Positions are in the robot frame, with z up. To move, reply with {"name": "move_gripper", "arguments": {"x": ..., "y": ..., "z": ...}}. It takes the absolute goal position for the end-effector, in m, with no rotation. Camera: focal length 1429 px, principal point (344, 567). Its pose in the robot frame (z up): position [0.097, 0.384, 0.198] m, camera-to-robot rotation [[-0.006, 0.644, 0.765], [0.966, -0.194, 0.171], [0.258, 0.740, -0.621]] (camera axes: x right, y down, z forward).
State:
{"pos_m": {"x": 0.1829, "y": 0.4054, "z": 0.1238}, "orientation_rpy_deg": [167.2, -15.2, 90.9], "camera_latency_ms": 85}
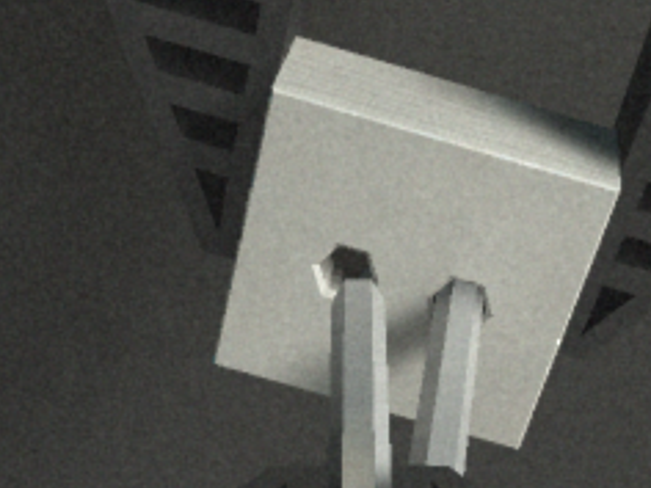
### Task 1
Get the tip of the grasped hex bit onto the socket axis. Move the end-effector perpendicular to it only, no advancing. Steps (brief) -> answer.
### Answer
Now at {"x": 0.1829, "y": 0.4054, "z": 0.1238}
Move by {"x": 0.0039, "y": -0.0029, "z": -0.0004}
x: 0.1829 + 0.0039 = 0.1868
y: 0.4054 - 0.0029 = 0.4025
z: 0.1238 - 0.0004 = 0.1234
Answer: {"name": "move_gripper", "arguments": {"x": 0.1868, "y": 0.4025, "z": 0.1234}}
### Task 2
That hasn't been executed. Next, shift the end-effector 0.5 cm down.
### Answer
{"name": "move_gripper", "arguments": {"x": 0.1829, "y": 0.4054, "z": 0.1188}}
